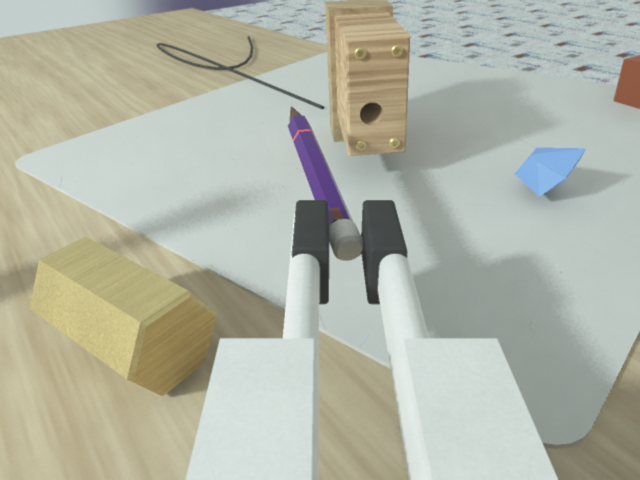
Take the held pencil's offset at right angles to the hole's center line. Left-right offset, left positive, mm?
32 mm

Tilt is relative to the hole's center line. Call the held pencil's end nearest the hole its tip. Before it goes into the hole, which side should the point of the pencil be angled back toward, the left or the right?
It should be angled back toward the right.

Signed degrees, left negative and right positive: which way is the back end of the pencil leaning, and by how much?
+7°

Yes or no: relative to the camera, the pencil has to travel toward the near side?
No

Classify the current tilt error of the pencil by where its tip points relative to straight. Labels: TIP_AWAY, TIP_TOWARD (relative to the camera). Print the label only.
TIP_TOWARD
